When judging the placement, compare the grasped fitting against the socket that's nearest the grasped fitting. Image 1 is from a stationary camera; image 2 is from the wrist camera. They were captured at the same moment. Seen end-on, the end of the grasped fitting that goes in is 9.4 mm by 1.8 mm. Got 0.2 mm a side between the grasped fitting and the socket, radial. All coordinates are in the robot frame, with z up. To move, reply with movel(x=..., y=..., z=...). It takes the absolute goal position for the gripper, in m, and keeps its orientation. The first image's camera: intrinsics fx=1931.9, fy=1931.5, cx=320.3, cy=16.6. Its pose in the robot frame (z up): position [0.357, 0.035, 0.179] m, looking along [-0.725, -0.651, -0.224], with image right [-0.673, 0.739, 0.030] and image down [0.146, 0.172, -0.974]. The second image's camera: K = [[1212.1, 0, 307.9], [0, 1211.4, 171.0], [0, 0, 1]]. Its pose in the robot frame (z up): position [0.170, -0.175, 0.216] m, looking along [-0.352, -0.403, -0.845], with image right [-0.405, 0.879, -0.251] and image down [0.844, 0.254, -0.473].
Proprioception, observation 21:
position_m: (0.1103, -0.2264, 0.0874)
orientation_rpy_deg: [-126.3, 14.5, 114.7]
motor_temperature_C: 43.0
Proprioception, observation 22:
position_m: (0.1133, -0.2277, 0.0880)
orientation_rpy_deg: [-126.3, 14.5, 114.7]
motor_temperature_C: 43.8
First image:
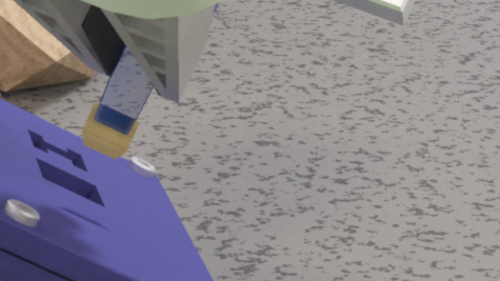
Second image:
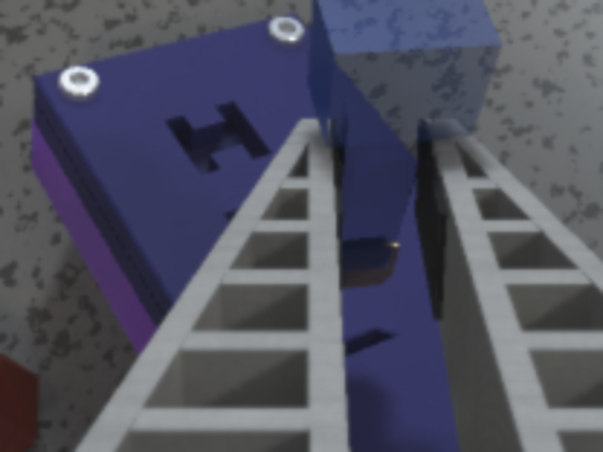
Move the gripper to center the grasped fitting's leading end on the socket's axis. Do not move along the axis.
movel(x=0.1122, y=-0.2246, z=0.0866)
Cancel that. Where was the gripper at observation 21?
(0.1103, -0.2264, 0.0874)
